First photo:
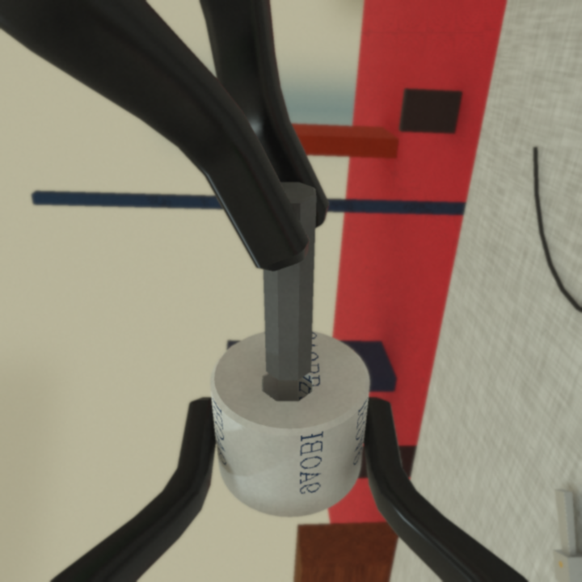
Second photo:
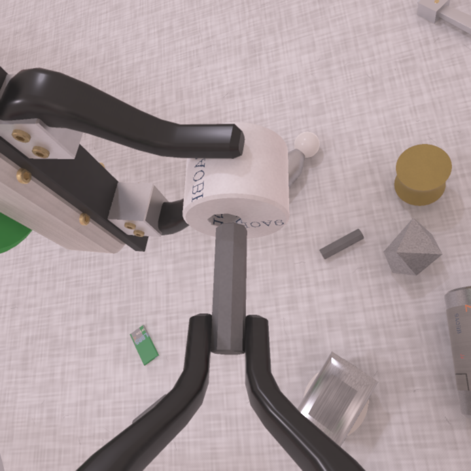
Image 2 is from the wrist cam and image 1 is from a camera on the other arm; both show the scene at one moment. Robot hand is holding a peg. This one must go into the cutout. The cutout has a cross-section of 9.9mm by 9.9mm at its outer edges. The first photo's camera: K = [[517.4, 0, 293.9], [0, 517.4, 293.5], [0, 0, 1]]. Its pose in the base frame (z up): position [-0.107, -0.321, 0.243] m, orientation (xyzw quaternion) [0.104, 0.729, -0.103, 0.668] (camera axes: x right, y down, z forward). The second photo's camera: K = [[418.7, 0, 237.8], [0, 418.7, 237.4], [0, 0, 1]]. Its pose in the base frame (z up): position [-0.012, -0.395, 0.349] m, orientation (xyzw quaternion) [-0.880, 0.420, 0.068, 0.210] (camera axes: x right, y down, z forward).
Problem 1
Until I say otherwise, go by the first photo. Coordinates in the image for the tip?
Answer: x=288, y=366
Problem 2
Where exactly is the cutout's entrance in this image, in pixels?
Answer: x=287, y=383
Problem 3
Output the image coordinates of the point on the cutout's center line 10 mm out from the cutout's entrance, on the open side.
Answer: x=287, y=343
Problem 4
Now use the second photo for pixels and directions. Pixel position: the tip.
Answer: x=231, y=228
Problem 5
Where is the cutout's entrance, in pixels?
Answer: x=225, y=220
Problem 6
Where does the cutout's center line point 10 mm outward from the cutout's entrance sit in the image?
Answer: x=224, y=251
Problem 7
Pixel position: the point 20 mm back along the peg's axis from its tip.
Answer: x=229, y=292
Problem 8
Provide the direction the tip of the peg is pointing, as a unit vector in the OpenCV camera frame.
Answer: [0.02, -0.93, 0.37]
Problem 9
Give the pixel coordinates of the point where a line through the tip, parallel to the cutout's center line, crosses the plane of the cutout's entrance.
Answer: x=231, y=220
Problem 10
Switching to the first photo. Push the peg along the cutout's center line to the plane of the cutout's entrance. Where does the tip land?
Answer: x=288, y=376
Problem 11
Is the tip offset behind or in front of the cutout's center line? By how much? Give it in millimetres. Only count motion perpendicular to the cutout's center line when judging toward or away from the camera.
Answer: behind, 2 mm
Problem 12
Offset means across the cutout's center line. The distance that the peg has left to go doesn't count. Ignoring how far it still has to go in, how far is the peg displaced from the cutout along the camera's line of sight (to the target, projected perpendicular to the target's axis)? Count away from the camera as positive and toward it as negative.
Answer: +2 mm
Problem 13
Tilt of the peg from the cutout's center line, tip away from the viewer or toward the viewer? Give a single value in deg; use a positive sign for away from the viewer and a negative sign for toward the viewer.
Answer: 0.0
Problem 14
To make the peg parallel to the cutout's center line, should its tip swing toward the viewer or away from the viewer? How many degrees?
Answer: 0.0°
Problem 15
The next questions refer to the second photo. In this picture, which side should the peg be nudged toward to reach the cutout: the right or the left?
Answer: It should be nudged toward the left.
